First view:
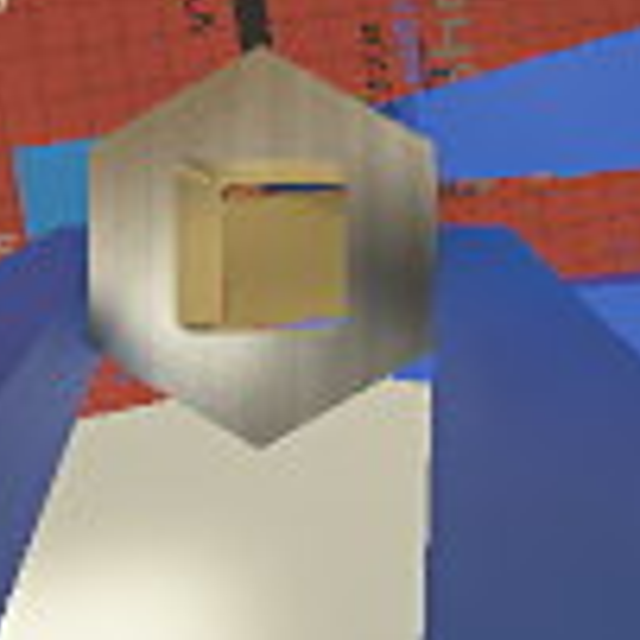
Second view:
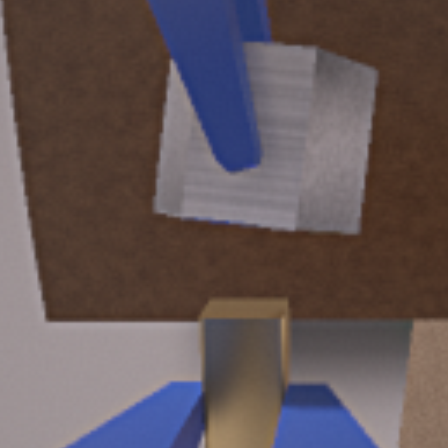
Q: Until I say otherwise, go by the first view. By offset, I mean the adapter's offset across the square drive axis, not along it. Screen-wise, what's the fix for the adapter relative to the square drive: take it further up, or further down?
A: Take it further down on the screen.

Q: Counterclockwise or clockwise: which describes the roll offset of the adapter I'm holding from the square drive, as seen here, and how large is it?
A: Clockwise, 3.7°.

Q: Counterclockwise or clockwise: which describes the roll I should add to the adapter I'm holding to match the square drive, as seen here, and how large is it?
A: Counterclockwise, 3.7°.

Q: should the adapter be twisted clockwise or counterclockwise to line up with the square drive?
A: counterclockwise

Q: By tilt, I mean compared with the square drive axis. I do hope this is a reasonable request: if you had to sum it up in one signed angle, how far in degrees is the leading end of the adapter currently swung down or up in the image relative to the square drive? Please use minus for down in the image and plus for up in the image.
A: -6.3°

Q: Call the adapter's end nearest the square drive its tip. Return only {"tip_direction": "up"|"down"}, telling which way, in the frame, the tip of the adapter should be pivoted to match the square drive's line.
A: {"tip_direction": "up"}

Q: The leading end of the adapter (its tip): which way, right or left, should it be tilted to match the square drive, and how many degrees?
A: Left, 6.8°

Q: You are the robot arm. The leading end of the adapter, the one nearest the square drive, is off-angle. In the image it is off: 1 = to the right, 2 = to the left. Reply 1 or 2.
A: 1
